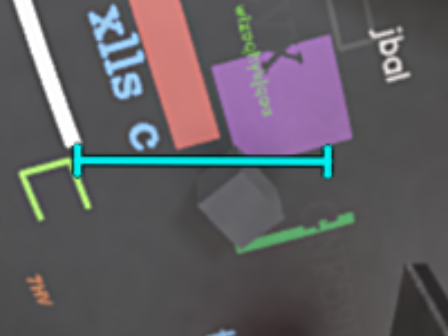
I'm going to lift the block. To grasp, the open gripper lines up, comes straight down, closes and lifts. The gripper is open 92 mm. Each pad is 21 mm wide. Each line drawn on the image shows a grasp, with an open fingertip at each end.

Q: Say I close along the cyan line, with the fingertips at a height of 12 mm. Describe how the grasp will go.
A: It slips out as the fingers close.
